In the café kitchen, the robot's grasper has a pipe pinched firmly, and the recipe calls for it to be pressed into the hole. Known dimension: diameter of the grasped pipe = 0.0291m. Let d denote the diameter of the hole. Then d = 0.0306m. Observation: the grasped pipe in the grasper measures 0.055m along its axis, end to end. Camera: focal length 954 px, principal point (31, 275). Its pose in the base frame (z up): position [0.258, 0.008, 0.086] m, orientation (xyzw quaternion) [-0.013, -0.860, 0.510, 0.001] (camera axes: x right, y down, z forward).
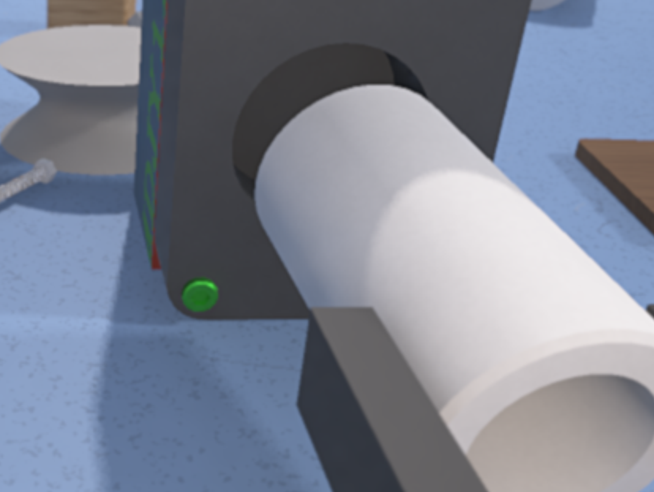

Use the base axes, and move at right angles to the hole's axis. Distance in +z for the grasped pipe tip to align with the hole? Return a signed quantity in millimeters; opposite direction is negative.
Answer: 2
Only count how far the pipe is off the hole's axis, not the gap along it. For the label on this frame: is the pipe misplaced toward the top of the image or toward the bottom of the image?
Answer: Bottom
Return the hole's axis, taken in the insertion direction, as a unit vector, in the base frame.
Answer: [-0.02, -1.00, 0.00]
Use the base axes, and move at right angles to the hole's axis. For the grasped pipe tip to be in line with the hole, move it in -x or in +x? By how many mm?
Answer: +x, 1 mm
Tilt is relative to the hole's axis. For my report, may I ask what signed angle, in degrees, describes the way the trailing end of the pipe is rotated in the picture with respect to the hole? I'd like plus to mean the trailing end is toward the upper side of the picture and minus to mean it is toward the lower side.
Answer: -7°
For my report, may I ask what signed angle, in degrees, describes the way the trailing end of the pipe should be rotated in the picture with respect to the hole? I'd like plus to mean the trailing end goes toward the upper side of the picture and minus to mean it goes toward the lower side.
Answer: +7°
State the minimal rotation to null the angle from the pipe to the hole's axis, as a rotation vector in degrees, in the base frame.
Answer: [7, 0, -6]
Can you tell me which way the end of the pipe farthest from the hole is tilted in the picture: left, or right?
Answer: Right
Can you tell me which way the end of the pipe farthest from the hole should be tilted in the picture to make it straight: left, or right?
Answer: Left
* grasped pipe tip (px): (352, 177)
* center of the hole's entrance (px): (330, 141)
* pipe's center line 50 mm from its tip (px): (533, 414)
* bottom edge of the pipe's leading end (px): (333, 259)
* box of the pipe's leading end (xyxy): [255, 85, 449, 259]
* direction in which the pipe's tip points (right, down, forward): [-0.10, -0.57, 0.81]
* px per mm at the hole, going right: 6.5
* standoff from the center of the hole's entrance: 10 mm
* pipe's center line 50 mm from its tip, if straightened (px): (499, 371)
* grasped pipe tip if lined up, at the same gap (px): (349, 165)
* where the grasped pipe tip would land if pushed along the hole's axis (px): (333, 152)
